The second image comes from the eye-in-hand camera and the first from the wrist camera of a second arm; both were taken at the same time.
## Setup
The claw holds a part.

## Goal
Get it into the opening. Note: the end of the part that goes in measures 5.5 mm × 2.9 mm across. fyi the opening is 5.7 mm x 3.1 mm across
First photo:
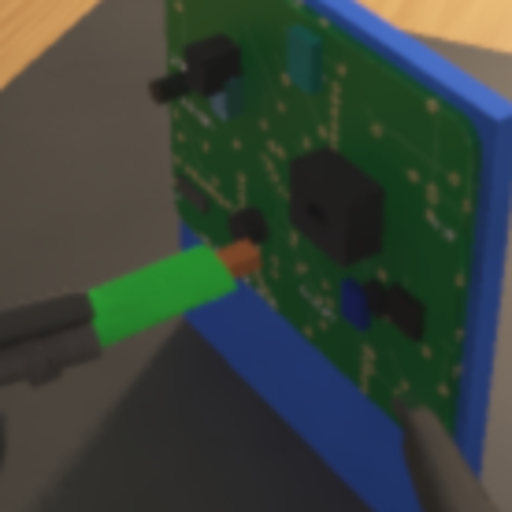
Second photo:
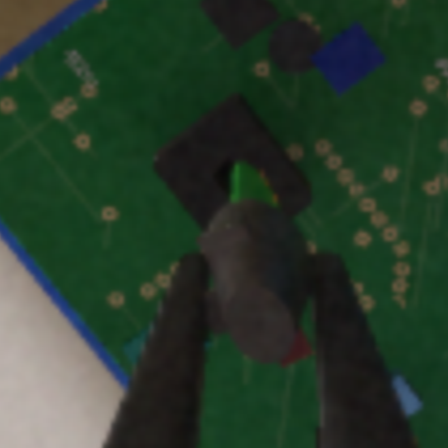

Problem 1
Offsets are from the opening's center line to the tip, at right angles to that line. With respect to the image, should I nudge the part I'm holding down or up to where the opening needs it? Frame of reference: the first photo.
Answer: up
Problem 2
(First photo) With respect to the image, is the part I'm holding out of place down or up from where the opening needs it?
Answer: down
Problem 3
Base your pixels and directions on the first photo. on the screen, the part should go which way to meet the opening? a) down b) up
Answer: b
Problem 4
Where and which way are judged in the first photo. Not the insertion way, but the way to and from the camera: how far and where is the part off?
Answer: 3 mm too far from the camera
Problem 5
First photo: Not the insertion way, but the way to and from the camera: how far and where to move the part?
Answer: 3 mm closer to the camera
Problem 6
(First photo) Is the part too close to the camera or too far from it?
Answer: Too far
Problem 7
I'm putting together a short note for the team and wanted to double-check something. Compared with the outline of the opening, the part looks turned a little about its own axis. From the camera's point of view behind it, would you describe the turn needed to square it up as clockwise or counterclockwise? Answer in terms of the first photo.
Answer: Counterclockwise
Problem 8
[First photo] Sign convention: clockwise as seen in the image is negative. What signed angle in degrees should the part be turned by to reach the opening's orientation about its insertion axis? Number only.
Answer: 10.5
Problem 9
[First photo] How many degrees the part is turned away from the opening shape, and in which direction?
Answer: 10.5° clockwise
